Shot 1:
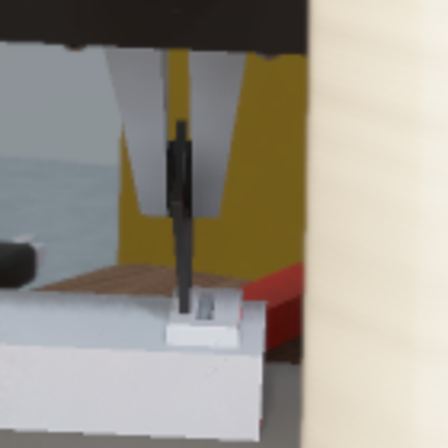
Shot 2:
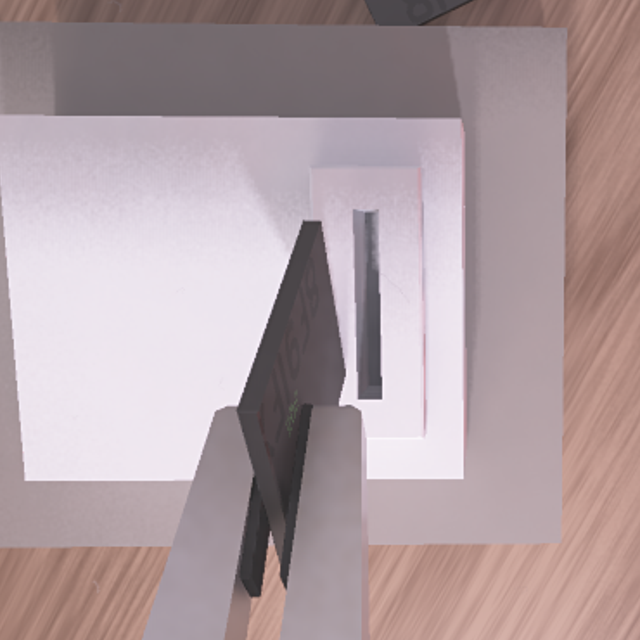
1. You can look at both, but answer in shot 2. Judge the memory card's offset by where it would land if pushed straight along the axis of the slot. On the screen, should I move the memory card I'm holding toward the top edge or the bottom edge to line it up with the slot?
bottom
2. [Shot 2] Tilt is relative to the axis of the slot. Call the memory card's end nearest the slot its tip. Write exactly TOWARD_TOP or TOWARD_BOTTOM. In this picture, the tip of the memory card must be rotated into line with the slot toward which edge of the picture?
TOWARD_BOTTOM
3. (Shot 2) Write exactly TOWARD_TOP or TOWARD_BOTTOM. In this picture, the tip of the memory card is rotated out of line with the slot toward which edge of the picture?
TOWARD_TOP
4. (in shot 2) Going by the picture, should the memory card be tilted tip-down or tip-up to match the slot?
tip-down
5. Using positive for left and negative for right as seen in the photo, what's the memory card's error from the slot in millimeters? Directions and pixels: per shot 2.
+4.3 mm
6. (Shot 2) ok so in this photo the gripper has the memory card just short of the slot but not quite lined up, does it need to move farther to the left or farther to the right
farther to the right
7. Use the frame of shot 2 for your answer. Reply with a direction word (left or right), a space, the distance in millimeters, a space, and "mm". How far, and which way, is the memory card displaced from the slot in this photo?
left 4.3 mm
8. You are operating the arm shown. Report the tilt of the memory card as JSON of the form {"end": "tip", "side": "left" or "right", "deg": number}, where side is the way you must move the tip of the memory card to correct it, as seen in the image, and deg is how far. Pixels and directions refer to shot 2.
{"end": "tip", "side": "left", "deg": 3}
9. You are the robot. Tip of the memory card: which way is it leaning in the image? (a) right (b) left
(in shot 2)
a
